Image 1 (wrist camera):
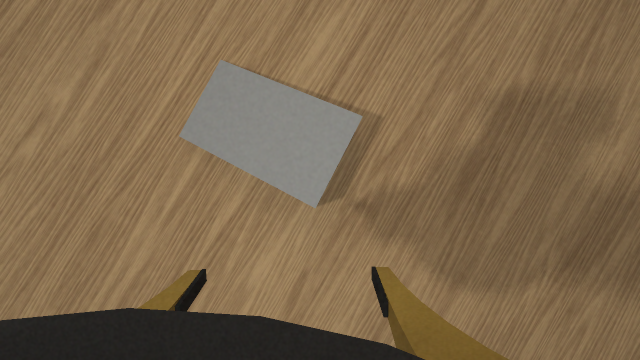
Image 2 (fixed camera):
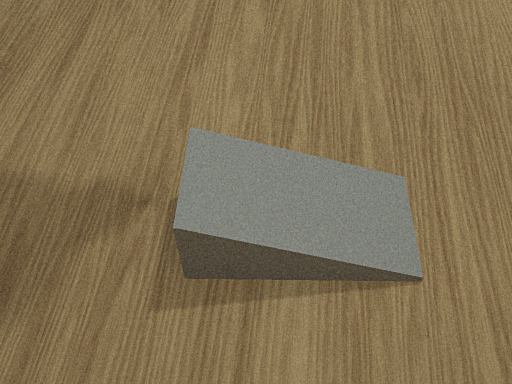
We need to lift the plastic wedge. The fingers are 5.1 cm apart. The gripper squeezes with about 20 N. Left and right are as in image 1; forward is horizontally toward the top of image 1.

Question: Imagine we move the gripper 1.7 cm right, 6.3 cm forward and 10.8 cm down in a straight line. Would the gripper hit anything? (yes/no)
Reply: yes
